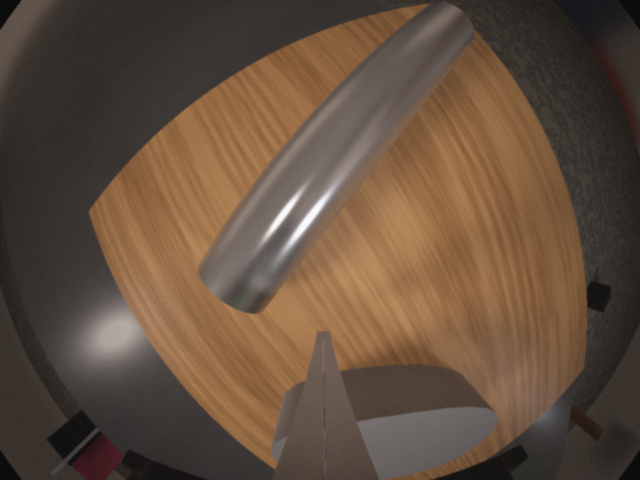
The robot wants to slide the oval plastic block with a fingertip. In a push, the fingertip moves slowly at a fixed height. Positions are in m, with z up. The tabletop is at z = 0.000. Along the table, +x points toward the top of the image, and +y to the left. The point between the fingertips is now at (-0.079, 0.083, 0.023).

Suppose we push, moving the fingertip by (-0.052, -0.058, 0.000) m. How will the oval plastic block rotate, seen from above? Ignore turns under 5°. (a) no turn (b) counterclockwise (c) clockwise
c

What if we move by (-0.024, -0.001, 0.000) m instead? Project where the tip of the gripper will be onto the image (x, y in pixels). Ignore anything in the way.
(325, 375)

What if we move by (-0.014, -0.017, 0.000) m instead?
(357, 358)
